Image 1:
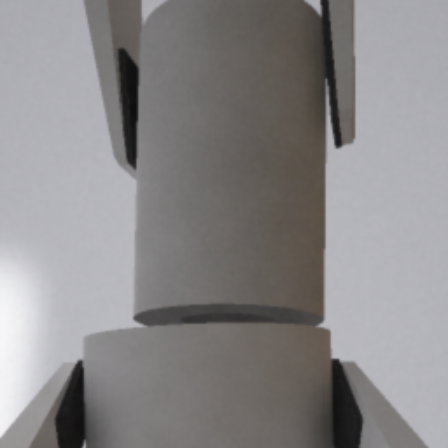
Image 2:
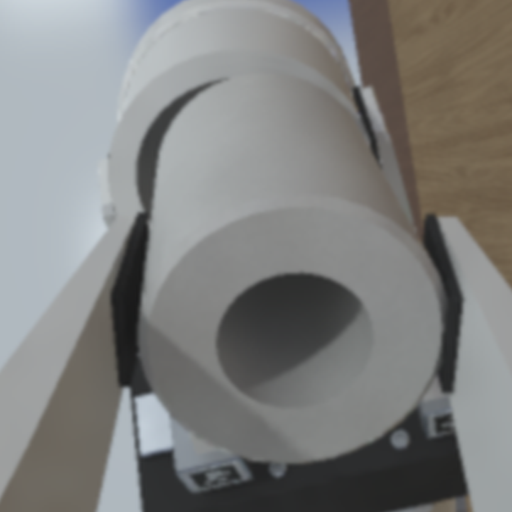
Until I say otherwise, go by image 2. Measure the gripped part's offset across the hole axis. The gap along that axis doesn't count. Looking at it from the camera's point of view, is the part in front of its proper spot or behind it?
front
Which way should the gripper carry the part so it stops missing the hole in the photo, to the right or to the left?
It should carry it to the left.
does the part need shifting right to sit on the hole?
no
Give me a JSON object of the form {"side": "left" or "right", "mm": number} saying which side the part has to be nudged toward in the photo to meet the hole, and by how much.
{"side": "left", "mm": 3.9}
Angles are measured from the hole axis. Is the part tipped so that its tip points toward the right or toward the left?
Its tip points toward the left.
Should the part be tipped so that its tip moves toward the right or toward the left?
Its tip should move toward the right.
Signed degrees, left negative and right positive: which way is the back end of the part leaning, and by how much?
+2°
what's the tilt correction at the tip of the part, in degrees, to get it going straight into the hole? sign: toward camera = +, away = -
+3°
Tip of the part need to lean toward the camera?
Yes
